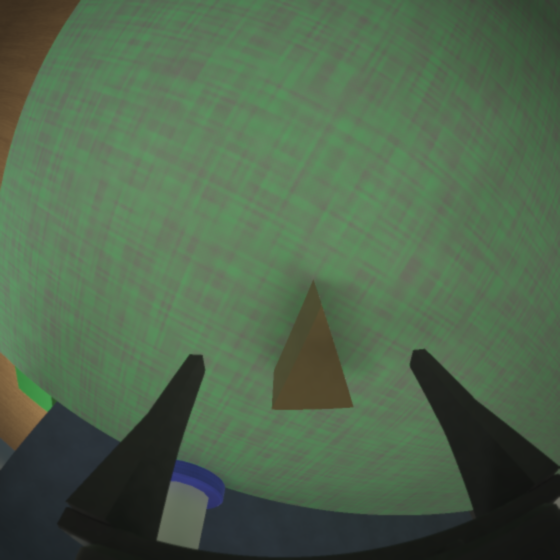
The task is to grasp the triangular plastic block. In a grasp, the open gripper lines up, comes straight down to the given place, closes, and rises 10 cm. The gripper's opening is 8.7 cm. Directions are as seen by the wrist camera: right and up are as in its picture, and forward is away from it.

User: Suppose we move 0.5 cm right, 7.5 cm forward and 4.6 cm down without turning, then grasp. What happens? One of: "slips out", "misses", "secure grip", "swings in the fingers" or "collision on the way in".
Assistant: misses
